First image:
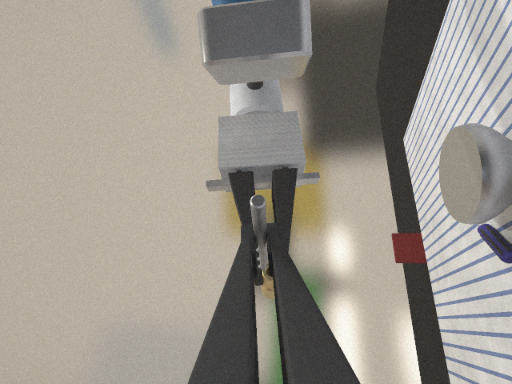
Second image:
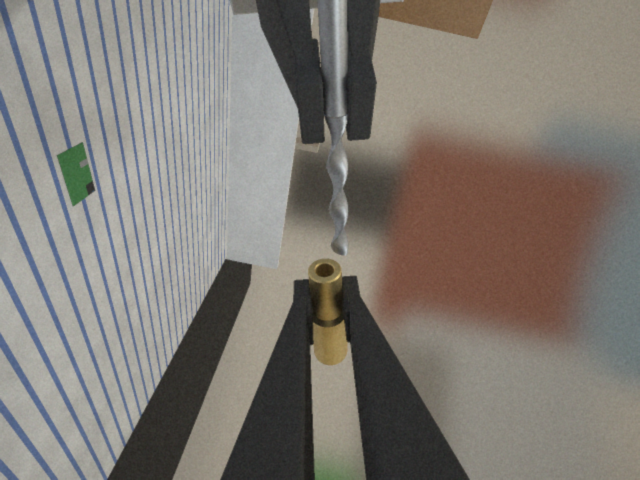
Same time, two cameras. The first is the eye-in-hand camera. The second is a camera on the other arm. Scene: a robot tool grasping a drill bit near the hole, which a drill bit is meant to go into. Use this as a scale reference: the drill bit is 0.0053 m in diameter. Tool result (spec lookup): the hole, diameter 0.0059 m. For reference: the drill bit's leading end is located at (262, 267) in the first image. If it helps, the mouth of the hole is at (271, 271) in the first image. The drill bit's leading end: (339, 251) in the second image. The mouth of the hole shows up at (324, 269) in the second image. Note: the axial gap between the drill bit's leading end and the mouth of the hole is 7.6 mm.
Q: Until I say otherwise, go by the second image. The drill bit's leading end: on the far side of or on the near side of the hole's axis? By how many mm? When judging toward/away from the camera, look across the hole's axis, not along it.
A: 0.1 mm to the near side
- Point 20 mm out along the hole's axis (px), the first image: (271, 260)
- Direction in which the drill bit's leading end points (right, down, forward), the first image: [0.04, 0.53, 0.85]
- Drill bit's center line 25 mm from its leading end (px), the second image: (337, 179)
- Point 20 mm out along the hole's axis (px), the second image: (320, 219)
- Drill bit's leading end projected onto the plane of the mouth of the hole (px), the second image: (340, 269)
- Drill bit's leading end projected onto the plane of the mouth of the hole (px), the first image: (263, 271)
